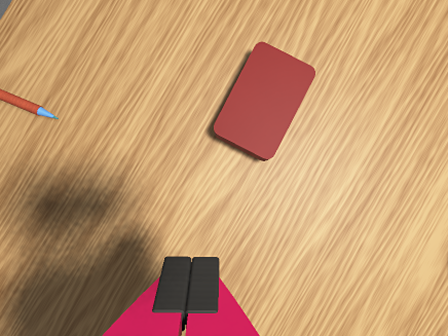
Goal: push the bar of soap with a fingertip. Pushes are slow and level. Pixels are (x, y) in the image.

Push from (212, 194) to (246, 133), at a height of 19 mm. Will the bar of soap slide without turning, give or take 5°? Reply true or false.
true
